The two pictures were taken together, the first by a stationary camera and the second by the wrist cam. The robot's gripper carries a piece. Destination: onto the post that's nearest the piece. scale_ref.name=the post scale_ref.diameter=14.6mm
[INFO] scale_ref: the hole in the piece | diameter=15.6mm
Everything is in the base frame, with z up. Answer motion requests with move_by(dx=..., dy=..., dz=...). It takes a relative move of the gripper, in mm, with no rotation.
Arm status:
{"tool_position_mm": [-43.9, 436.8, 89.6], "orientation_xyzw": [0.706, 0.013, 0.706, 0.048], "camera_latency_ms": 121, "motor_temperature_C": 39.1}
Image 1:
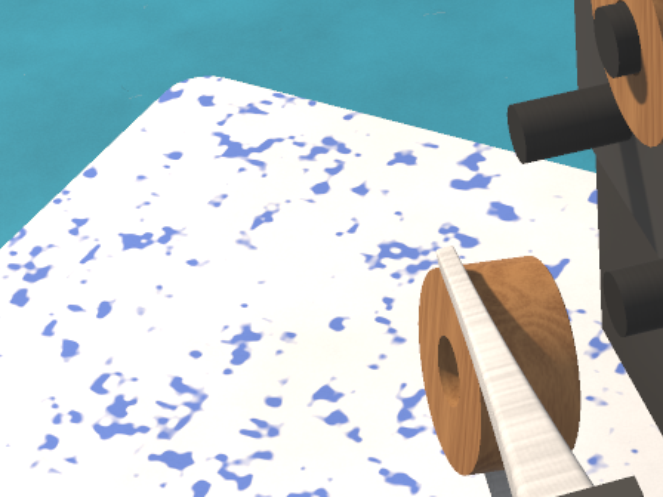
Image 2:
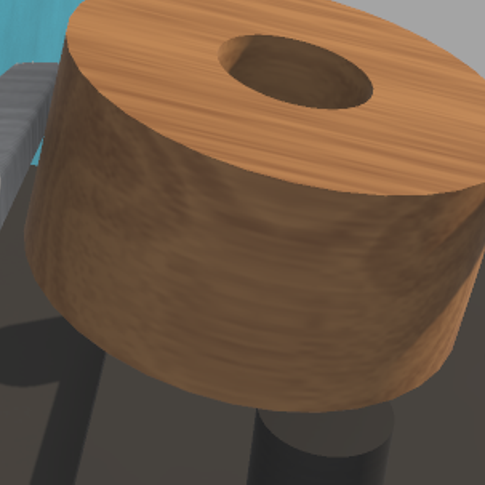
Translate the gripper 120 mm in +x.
move_by(dx=120.0, dy=0.0, dz=0.0)

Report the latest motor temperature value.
39.1 C
